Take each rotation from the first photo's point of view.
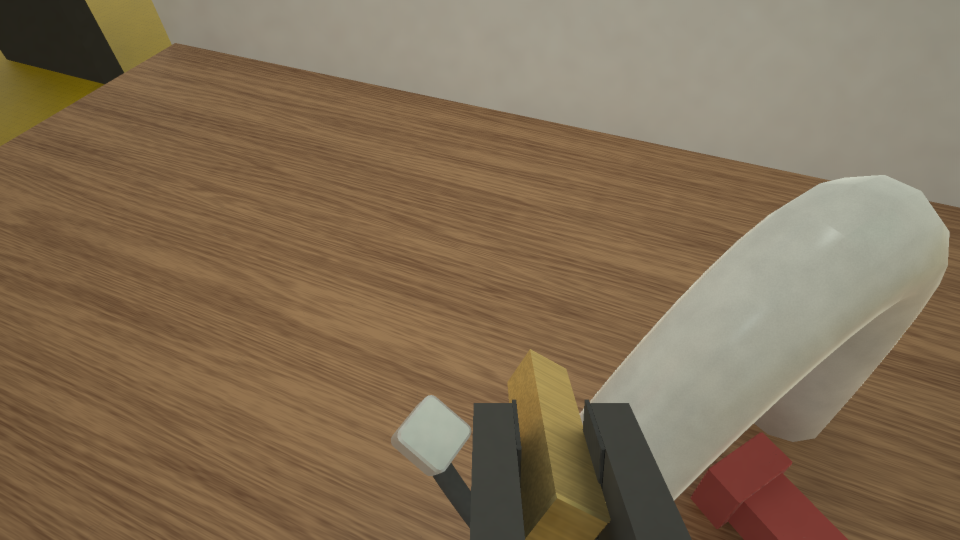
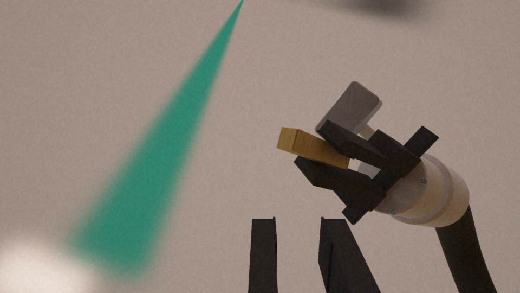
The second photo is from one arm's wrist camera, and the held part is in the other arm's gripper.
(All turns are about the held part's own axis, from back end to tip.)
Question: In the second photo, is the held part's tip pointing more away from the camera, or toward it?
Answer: toward

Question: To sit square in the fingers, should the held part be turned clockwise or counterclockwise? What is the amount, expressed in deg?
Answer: 30.8 degrees counterclockwise

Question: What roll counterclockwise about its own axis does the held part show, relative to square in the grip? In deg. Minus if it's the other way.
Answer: -30.8
